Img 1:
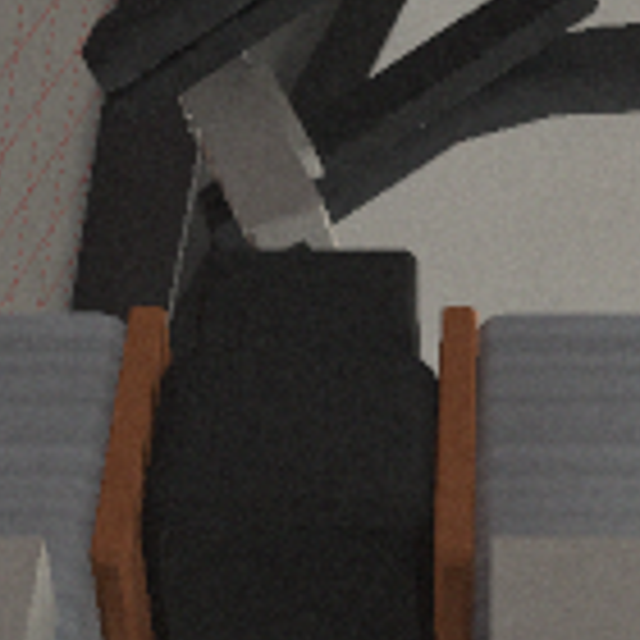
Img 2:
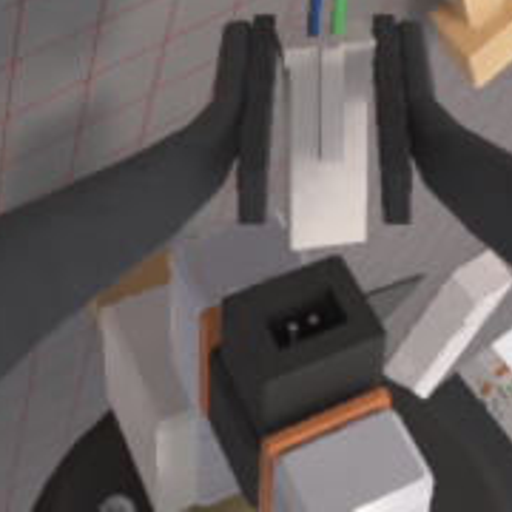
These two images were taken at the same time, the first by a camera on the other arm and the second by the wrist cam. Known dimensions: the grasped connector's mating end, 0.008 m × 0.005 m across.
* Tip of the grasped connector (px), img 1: (305, 266)
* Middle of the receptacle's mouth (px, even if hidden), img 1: (317, 347)
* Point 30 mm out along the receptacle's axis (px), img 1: (341, 65)
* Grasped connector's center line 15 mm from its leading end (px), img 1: (249, 155)
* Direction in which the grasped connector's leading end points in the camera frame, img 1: [0.31, 0.57, -0.76]
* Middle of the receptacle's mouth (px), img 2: (303, 315)
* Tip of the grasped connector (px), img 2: (324, 234)
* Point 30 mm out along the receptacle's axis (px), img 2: (317, 133)
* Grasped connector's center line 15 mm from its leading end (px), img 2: (324, 109)
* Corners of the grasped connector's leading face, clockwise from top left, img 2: (283, 225), (355, 217), (365, 242), (292, 251)
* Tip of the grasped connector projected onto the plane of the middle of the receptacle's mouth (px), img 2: (319, 296)
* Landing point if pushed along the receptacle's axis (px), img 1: (295, 380)

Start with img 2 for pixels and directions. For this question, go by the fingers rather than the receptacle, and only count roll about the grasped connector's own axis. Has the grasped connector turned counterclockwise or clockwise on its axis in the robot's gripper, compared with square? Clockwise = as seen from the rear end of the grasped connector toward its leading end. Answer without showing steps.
Counterclockwise

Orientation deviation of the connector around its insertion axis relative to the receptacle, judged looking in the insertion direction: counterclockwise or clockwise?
clockwise

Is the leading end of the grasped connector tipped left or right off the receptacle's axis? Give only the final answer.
Right

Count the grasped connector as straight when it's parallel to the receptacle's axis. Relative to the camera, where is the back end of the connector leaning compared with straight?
Away from the camera

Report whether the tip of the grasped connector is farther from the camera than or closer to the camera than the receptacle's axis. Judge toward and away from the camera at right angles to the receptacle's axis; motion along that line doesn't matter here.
Farther

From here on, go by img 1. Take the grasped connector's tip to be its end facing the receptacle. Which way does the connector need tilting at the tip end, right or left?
Left

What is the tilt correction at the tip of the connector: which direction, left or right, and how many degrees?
Left, 17°

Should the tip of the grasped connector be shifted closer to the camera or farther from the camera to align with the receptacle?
Closer
